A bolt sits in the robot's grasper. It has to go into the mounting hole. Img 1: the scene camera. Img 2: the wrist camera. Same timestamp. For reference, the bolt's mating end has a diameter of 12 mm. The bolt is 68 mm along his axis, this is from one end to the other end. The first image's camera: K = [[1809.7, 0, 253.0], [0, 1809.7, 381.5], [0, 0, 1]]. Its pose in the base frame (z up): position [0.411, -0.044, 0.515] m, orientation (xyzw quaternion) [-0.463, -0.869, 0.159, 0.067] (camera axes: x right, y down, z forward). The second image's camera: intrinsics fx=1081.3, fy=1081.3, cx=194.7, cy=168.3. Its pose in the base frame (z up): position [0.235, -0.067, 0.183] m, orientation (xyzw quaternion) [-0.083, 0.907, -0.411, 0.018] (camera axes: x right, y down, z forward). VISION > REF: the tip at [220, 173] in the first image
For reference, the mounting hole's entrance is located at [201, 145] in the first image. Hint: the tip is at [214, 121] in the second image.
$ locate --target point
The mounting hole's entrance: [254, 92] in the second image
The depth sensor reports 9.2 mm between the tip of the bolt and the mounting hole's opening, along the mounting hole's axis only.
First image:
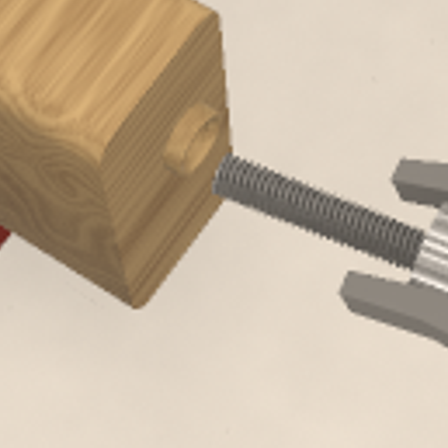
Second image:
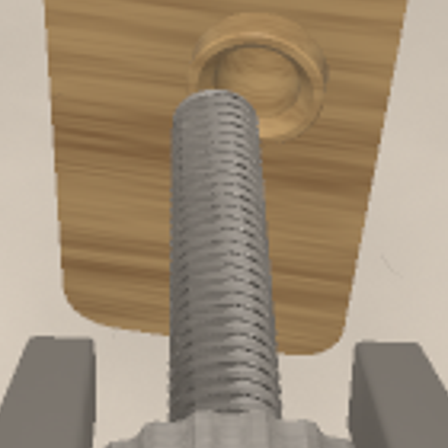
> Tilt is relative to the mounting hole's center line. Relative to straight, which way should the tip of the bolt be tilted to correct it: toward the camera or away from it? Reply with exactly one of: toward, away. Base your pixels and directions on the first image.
away
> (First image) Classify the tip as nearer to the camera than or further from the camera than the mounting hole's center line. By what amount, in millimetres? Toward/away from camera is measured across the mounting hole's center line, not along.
2.8 mm nearer
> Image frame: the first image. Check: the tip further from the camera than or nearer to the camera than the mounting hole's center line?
nearer
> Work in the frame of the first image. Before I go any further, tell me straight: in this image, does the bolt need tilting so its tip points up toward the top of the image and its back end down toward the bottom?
Yes
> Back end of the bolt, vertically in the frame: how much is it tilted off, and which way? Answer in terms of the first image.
9°, up
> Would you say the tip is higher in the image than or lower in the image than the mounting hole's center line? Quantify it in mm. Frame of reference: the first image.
3.7 mm lower
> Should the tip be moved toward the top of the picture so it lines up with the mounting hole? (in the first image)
yes
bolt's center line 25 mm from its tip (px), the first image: [308, 208]
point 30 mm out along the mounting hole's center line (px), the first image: [296, 202]
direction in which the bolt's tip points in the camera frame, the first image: [-0.91, -0.38, 0.16]
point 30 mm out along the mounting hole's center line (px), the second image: [224, 238]
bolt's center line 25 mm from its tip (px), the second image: [219, 254]
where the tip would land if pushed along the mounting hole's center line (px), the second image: [224, 81]
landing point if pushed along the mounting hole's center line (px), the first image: [191, 155]
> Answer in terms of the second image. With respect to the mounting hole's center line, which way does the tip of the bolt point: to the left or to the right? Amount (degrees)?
10 degrees left
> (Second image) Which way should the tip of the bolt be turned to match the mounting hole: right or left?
Right
